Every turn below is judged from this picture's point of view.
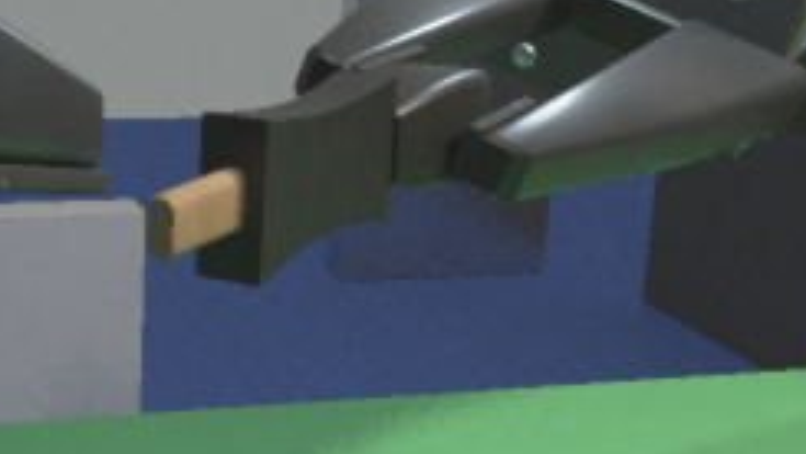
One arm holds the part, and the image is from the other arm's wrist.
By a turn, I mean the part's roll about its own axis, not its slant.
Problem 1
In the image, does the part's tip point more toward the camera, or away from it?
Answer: toward
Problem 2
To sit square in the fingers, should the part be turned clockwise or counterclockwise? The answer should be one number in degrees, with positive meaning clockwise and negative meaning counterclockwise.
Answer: 19
